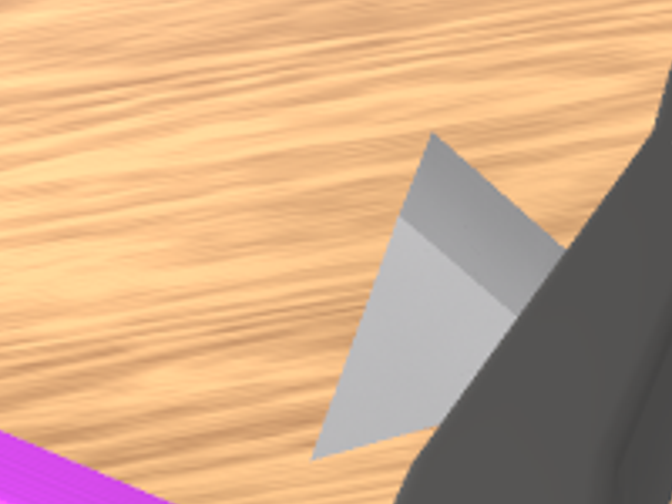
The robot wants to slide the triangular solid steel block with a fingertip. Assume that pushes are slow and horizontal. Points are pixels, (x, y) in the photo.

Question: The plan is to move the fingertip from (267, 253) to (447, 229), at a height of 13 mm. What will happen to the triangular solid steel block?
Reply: It slides, and turns clockwise by about 40° (seen from above).
